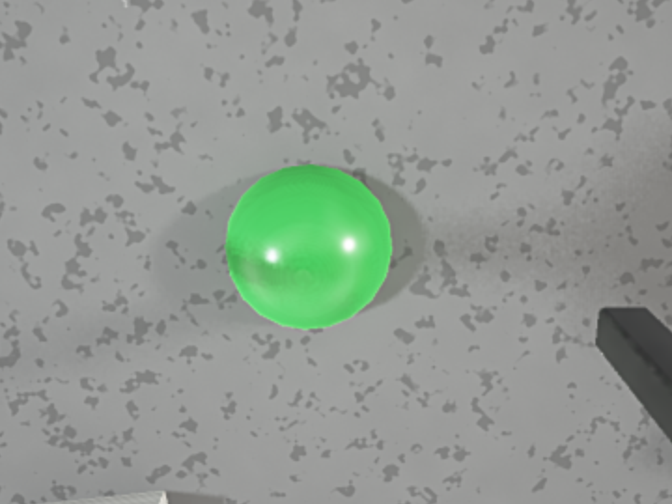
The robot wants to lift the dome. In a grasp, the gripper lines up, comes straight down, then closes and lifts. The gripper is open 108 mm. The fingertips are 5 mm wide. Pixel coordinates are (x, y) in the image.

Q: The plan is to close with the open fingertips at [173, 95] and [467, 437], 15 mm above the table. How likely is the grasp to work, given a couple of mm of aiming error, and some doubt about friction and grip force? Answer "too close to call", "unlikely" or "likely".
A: unlikely
